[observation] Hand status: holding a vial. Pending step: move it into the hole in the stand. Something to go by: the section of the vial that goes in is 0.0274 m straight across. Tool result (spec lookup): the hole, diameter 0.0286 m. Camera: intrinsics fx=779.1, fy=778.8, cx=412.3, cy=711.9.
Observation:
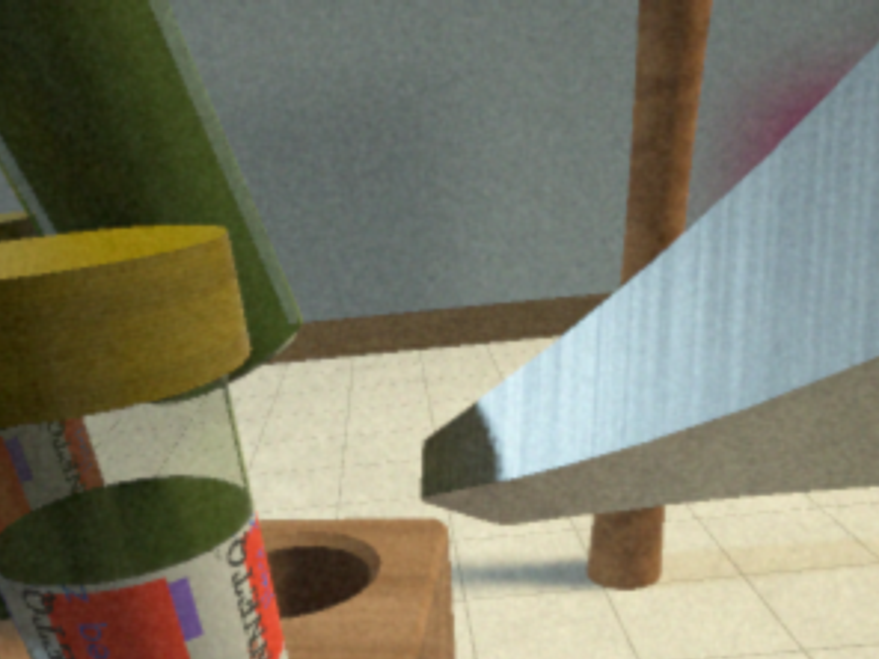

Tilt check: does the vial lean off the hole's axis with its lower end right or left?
Right

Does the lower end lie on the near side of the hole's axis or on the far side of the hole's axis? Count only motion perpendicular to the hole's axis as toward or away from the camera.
Far side

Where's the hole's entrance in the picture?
x=286, y=571

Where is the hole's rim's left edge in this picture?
x=203, y=586

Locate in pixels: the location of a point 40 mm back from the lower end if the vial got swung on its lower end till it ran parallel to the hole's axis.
x=145, y=5

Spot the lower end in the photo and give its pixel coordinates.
x=222, y=362

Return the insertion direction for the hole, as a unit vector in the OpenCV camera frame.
[0.08, 0.79, 0.60]

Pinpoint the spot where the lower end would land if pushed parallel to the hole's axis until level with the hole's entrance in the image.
x=266, y=564

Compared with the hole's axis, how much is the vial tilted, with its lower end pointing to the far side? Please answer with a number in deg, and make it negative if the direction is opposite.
2

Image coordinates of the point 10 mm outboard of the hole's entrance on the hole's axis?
x=276, y=517

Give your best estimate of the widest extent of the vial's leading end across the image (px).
164 px

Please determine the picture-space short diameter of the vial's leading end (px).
40 px

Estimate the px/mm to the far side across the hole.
2.6

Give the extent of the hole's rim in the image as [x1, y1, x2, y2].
[203, 536, 369, 613]
